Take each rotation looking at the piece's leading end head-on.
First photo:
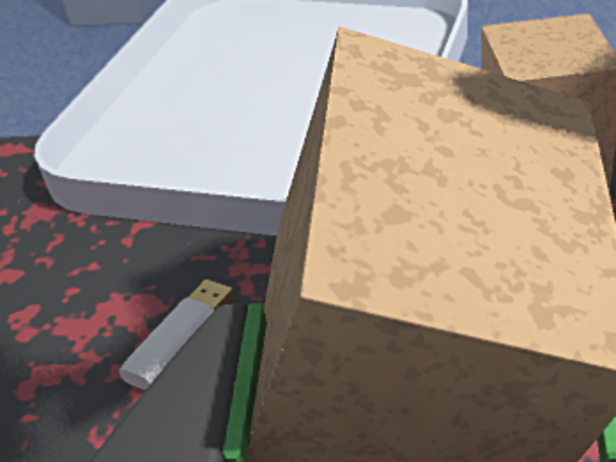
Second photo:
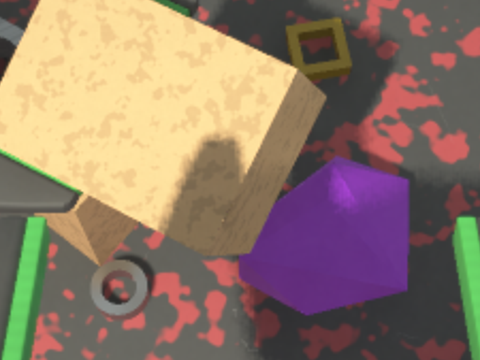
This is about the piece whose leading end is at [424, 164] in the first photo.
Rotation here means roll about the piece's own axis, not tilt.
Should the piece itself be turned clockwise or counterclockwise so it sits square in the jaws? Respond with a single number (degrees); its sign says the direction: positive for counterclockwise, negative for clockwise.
-19
